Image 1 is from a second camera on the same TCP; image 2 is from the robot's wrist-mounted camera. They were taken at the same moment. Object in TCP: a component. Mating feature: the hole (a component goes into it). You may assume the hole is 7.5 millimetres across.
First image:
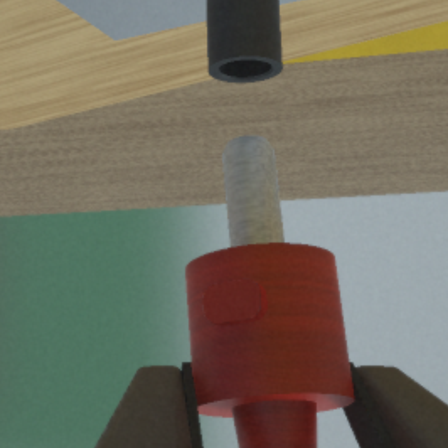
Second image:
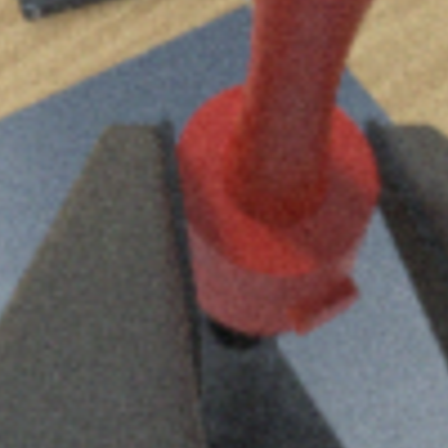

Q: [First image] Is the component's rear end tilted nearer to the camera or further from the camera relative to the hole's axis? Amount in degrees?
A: Nearer, 6.7°
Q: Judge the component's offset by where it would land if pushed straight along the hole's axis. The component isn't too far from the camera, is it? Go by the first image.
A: No, it isn't.
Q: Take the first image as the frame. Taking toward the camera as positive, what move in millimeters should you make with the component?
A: -2.1 mm
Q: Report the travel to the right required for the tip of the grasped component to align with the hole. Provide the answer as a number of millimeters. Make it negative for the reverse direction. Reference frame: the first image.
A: 0.1
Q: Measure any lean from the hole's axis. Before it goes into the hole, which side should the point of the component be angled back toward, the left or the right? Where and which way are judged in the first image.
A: It should be angled back toward the right.
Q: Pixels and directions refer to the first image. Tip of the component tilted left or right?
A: Left
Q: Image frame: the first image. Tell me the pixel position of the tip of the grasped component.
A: (247, 143)
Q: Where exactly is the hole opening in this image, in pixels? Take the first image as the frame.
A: (245, 70)
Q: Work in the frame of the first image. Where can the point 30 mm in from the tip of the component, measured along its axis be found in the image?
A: (269, 363)
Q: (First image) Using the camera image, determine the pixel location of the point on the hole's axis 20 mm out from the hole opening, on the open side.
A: (250, 206)
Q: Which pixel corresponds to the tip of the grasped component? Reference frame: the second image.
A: (251, 294)
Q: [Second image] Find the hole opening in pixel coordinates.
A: (237, 320)
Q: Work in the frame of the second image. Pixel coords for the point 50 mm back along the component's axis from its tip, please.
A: (288, 103)
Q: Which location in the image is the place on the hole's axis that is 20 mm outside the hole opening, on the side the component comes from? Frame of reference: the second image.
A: (252, 244)
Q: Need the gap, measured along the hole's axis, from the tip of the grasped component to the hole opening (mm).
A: 11.7 mm
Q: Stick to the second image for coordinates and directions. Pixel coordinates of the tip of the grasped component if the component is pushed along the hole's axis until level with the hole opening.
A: (242, 336)
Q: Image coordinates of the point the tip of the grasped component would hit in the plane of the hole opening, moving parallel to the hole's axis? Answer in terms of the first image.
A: (244, 64)
